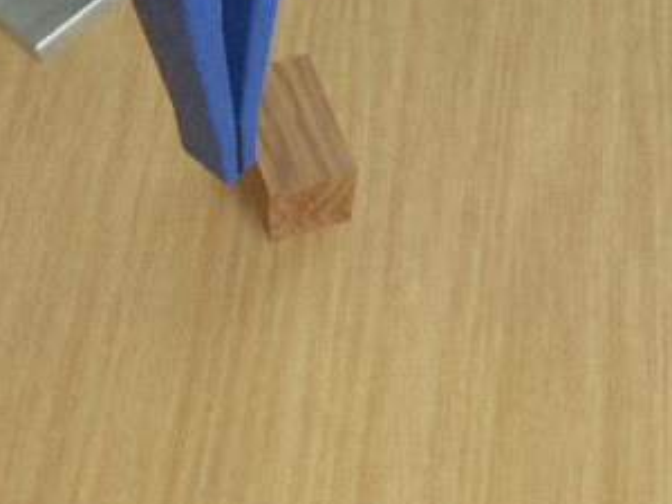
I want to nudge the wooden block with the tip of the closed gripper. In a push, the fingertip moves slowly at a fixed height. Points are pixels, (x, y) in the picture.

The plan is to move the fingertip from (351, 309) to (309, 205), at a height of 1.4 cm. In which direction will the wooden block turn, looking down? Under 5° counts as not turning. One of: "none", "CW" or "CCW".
none
